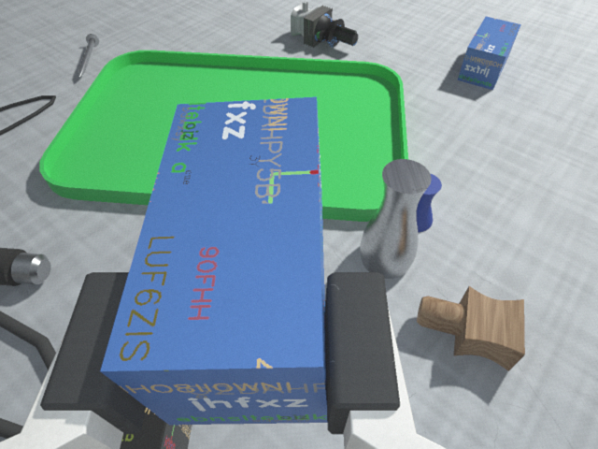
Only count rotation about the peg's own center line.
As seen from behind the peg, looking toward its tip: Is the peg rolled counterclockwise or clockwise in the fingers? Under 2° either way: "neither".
Counterclockwise

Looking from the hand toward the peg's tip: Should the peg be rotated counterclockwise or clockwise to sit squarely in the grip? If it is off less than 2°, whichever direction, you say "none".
Clockwise

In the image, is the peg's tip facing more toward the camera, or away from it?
Away
